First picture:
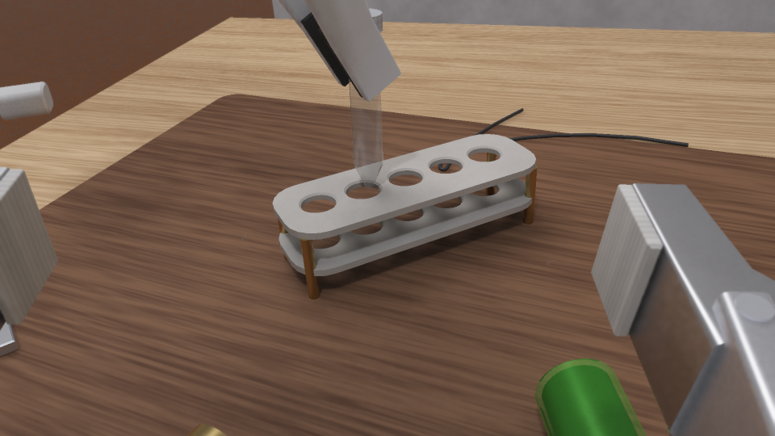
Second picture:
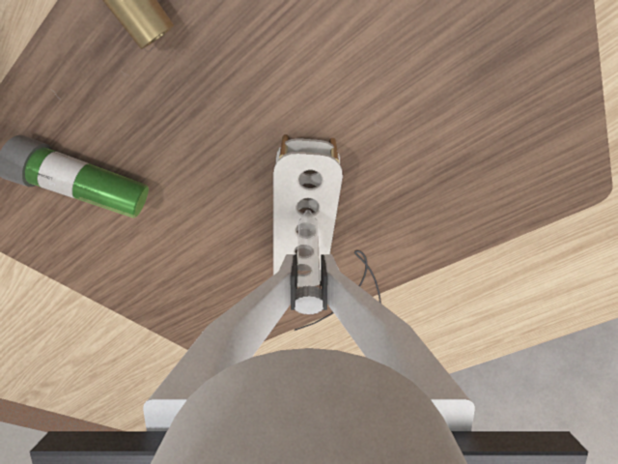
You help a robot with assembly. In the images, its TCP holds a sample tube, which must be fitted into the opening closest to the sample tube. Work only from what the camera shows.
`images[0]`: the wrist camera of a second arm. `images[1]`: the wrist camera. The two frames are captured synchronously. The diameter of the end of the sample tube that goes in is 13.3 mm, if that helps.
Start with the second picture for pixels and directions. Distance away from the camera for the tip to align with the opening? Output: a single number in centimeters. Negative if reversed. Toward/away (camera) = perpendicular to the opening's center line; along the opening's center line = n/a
-0.3

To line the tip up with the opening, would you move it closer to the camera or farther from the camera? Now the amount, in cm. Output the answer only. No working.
Closer, 0.3 cm

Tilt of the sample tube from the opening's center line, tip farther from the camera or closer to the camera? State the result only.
Closer

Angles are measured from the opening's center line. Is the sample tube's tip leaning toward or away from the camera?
It's leaning toward the camera.
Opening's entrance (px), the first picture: (363, 189)
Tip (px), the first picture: (369, 186)
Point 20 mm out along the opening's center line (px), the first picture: (359, 149)
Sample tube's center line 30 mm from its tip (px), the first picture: (366, 125)
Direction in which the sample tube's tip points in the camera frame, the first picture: [0.03, 0.86, 0.51]
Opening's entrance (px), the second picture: (308, 207)
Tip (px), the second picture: (308, 211)
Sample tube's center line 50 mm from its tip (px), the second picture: (308, 265)
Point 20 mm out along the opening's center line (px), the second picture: (307, 225)
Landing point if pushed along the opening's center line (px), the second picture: (308, 211)
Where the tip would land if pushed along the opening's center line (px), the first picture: (369, 187)

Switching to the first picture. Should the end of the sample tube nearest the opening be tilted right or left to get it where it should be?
right

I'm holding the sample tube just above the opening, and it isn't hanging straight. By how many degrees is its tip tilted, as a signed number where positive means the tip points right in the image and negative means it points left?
-2°
